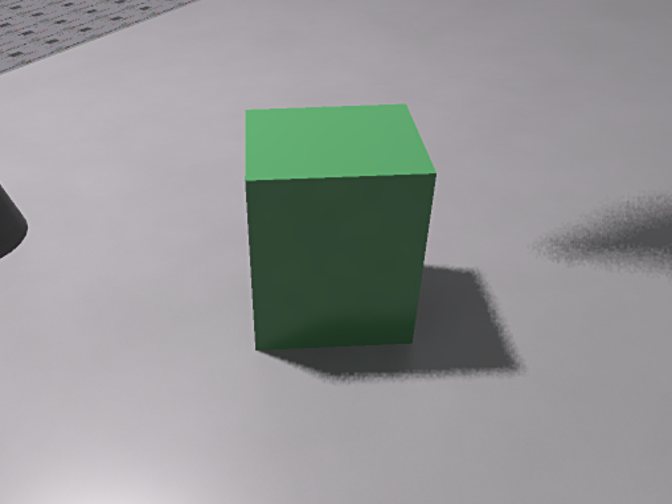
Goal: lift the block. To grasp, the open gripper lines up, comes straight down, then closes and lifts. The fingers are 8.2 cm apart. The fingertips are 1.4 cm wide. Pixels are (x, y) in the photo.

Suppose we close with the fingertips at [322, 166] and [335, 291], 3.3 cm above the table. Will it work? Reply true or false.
true
